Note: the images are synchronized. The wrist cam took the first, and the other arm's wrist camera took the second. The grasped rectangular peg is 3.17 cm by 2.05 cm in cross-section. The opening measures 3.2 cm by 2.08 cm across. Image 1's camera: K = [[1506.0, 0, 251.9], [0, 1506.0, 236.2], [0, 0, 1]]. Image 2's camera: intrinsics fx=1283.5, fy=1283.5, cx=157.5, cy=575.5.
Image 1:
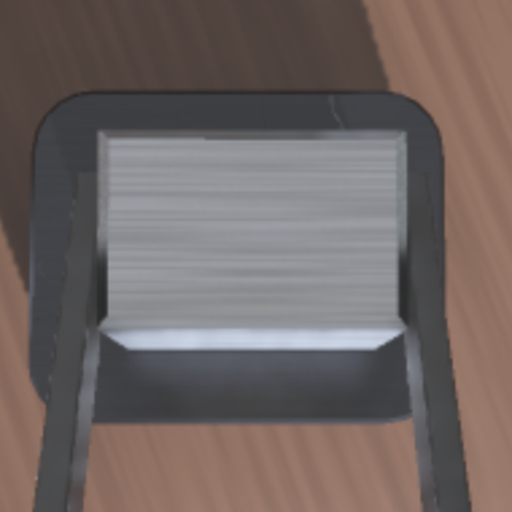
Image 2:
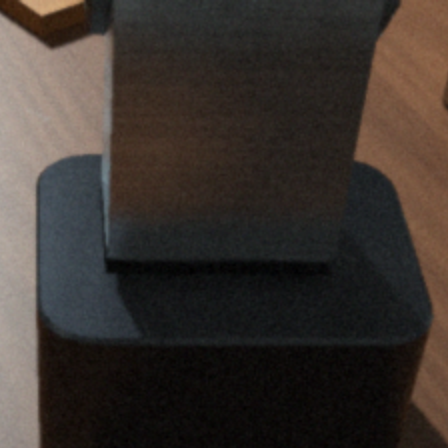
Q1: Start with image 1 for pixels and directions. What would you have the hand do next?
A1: It's lined up and straight, so push it straight in.
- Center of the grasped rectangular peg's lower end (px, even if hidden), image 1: (251, 270)
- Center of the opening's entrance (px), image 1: (252, 271)
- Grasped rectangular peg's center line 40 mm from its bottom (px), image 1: (252, 232)
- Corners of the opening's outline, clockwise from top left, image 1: (131, 193), (373, 193), (374, 351), (129, 351)
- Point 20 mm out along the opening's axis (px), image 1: (252, 254)
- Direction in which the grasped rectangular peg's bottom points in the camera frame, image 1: [0.00, 0.12, 0.99]
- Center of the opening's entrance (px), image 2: (212, 230)
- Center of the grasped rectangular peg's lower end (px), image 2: (214, 222)
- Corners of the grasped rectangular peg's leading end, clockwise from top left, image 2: (110, 185), (306, 187), (323, 261), (115, 260)
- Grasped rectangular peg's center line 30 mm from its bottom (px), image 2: (234, 20)
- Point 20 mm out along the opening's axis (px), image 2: (226, 103)
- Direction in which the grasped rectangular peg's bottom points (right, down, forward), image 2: [-0.05, 0.64, 0.77]
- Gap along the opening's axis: 1.3 mm
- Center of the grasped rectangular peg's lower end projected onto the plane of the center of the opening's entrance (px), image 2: (213, 230)
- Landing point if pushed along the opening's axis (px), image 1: (251, 271)
